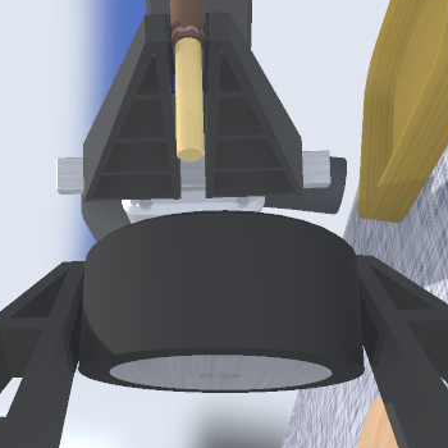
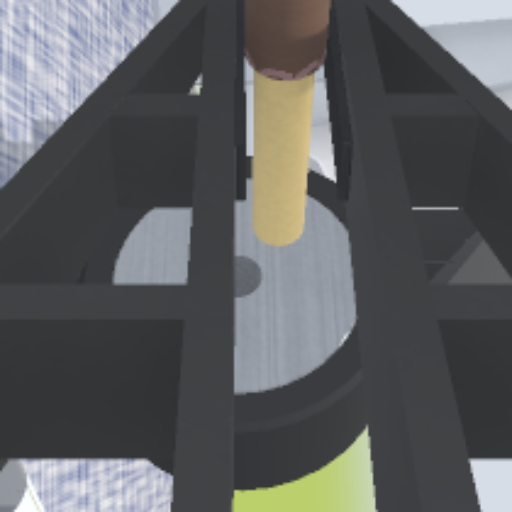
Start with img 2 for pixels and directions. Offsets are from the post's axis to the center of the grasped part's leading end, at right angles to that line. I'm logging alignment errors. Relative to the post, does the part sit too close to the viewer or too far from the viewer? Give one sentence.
It sits too far from the viewer.

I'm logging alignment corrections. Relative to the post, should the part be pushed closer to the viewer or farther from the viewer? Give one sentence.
It should be pushed closer to the viewer.

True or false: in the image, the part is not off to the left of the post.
False

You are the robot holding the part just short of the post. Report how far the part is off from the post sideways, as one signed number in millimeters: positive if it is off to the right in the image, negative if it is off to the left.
-4.5 mm

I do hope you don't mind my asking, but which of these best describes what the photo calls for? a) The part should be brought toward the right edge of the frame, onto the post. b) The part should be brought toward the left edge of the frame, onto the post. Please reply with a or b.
a

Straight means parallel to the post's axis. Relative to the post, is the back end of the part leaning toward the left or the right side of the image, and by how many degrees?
Toward the right side, 1.9 degrees

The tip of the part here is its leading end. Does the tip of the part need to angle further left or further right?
Further right

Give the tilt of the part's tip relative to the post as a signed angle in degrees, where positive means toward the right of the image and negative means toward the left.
-1.9°
